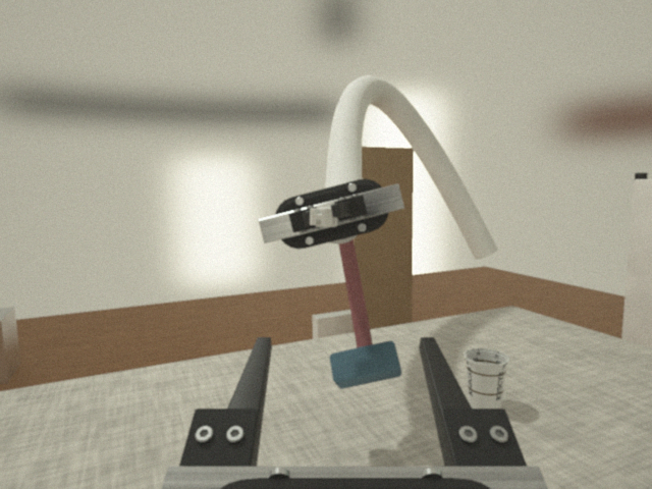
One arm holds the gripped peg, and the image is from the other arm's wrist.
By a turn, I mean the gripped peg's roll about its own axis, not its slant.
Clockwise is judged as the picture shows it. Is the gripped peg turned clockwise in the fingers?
Yes
